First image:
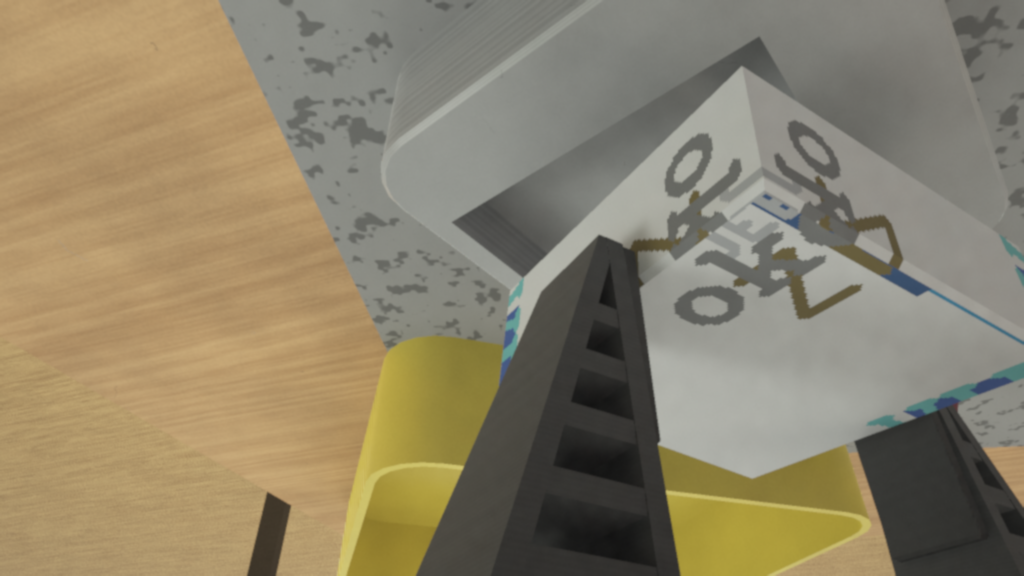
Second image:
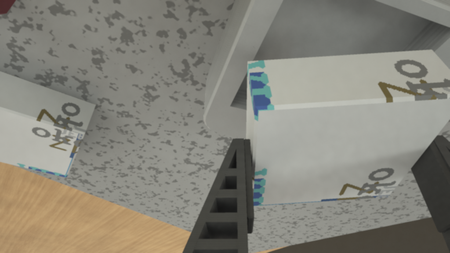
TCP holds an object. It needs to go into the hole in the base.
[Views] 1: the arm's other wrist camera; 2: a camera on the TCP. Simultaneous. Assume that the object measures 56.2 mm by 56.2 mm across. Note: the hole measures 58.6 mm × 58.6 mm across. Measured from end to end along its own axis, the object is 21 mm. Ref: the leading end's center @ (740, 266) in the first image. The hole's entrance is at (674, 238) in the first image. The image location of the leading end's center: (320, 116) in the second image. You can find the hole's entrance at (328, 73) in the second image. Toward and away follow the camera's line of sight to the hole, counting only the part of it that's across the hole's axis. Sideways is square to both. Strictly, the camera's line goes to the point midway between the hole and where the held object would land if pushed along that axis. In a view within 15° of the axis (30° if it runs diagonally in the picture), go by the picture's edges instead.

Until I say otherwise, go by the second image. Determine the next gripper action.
Swing the object's rear end 4.5° to the left, pivoting on its leading end. Roll it 20.2° clockwise, as seen from its rear end. Shift the object 6.9 mm to the right and 8.1 mm nearer to the camera. Then slide it straight in.
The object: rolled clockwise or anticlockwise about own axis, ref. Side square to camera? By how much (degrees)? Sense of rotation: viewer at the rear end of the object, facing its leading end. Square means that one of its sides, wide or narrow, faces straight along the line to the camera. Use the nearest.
23.9° clockwise
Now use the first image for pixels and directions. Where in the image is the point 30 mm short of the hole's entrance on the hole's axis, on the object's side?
(700, 378)
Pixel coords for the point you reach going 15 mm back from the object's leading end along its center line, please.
(751, 342)
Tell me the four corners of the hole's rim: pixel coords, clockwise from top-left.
(451, 222), (759, 36), (886, 253), (624, 356)
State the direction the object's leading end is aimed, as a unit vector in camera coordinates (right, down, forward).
[0.09, -0.80, 0.60]
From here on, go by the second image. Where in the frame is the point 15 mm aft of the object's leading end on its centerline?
(331, 148)
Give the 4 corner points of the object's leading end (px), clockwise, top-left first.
(250, 61), (426, 50), (368, 154), (247, 162)
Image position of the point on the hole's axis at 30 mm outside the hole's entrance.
(348, 138)
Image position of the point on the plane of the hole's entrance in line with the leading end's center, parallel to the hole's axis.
(314, 92)
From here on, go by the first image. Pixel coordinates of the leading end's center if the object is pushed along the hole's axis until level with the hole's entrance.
(725, 211)
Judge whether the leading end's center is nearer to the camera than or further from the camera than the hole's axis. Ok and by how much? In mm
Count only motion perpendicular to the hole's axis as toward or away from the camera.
3.9 mm nearer
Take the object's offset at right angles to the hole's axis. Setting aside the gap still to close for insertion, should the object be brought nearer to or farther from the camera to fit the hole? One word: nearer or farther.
farther
